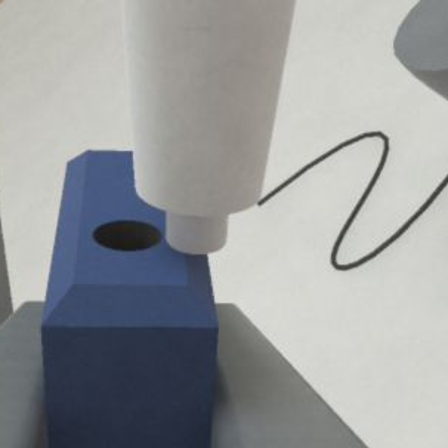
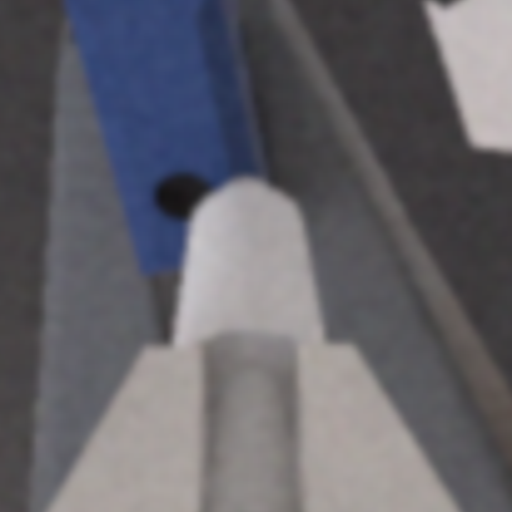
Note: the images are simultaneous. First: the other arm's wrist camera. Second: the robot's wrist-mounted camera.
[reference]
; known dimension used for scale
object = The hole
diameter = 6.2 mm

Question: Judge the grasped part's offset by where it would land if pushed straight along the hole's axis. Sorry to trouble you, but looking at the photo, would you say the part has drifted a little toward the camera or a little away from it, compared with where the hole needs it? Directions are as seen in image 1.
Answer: toward

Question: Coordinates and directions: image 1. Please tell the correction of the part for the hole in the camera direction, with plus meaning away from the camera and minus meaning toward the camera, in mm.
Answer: +1 mm
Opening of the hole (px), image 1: (127, 235)
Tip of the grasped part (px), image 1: (196, 240)
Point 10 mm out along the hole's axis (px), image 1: (127, 126)
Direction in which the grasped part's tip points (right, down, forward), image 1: [-0.07, 0.83, 0.56]
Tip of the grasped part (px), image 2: (247, 198)
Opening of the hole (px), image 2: (184, 197)
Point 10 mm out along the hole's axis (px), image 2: (182, 260)
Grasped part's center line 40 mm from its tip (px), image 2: (251, 493)
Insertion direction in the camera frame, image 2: [-0.06, -0.66, 0.75]
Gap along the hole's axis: 0 mm
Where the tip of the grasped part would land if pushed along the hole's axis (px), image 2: (247, 197)
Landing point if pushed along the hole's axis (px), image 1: (196, 242)

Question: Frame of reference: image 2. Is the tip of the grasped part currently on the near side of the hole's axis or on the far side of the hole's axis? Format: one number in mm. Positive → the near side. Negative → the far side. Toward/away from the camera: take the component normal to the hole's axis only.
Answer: 0
